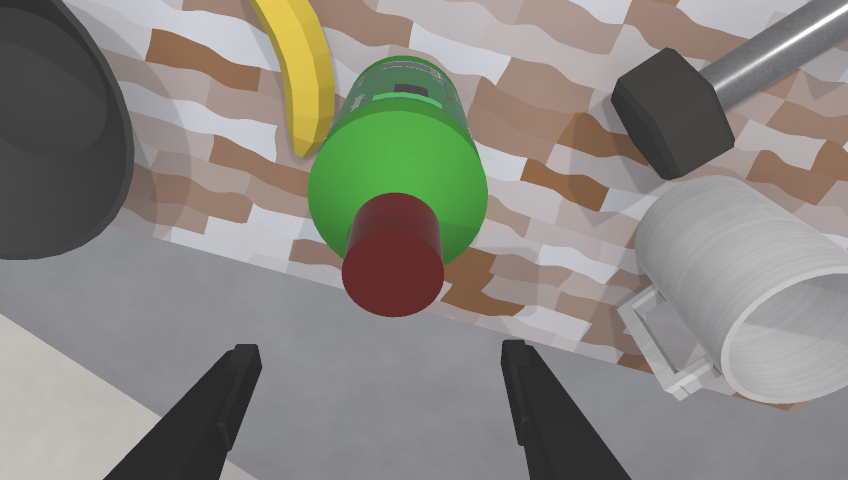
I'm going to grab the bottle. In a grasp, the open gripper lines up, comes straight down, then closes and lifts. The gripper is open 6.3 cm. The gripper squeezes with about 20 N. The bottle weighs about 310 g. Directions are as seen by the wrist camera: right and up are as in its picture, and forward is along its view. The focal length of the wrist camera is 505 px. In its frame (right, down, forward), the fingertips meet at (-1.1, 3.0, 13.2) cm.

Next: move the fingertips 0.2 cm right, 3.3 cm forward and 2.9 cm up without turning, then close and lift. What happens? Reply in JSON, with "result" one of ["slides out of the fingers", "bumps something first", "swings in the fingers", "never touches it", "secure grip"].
{"result": "secure grip"}

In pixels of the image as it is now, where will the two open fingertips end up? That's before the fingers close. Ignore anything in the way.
(299, 244) and (491, 241)
